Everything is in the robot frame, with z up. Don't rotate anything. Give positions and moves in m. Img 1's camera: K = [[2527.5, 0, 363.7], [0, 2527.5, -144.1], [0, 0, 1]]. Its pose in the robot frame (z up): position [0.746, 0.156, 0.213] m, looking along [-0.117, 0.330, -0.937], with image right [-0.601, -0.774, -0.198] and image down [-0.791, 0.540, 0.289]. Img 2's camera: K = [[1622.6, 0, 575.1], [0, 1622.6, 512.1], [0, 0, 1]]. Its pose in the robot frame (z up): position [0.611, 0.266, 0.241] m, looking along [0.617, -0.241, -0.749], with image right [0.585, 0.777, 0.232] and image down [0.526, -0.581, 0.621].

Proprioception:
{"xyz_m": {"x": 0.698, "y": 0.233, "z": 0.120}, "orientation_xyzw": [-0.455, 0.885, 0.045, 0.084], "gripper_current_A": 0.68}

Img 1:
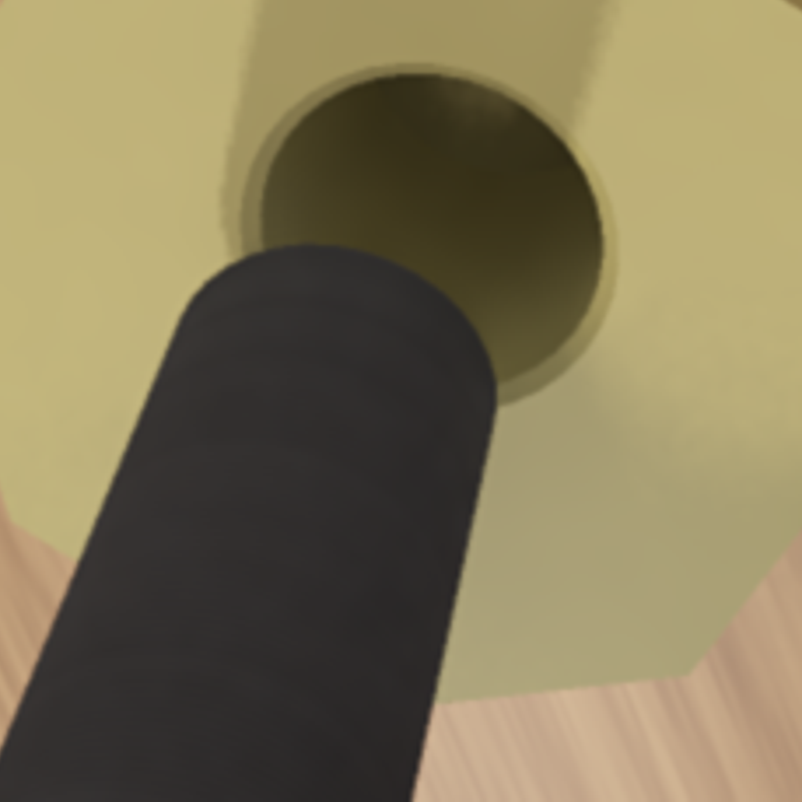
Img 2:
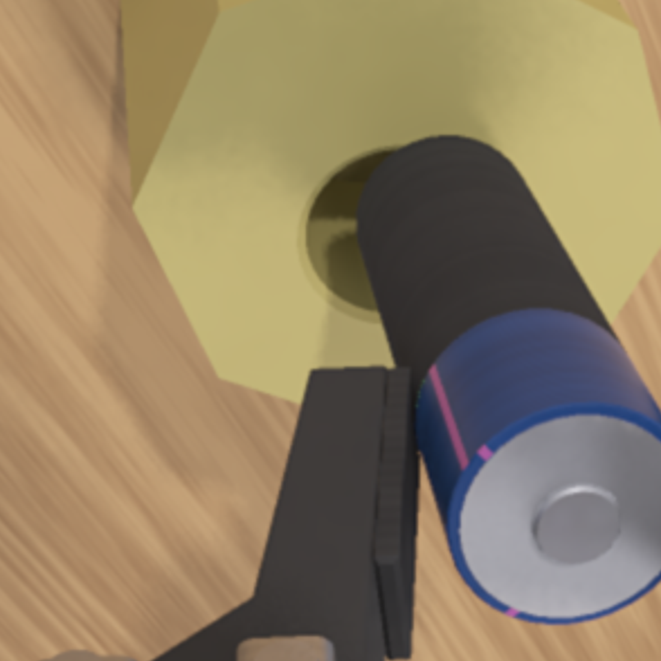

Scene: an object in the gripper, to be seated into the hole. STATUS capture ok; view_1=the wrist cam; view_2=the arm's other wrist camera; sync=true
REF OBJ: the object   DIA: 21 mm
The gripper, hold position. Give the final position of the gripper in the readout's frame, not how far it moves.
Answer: {"x": 0.698, "y": 0.233, "z": 0.120}
